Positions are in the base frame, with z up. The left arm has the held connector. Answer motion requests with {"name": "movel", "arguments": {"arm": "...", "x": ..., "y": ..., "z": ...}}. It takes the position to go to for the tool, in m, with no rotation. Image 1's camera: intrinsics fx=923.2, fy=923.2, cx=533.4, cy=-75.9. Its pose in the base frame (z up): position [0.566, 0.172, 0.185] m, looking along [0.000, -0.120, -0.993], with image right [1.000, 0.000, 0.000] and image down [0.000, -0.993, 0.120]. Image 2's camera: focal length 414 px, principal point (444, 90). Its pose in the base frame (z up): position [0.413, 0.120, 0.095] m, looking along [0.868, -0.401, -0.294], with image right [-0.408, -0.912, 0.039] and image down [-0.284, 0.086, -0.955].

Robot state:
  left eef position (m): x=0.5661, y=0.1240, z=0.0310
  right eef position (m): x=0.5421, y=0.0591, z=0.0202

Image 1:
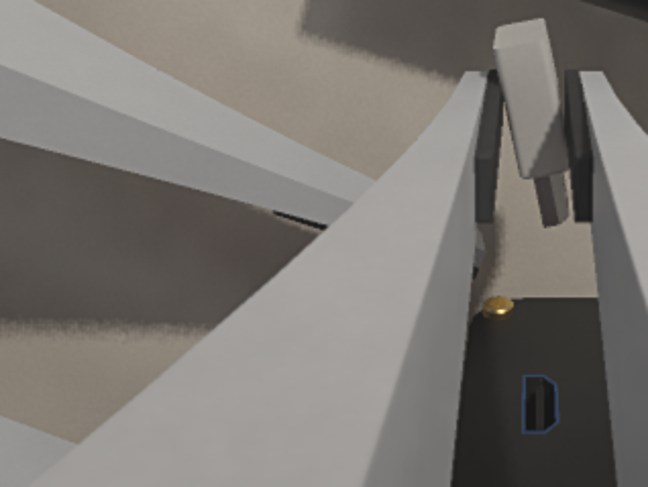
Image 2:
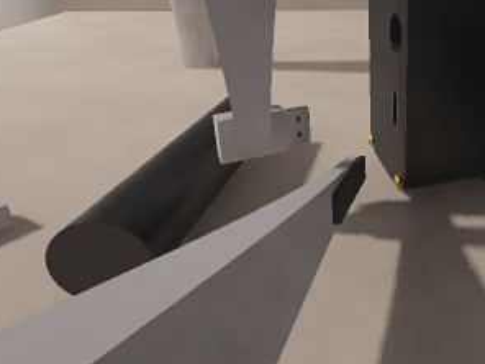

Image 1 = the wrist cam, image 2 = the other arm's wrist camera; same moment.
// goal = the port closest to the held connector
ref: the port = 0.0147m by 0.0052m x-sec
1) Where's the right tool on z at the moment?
0.0202
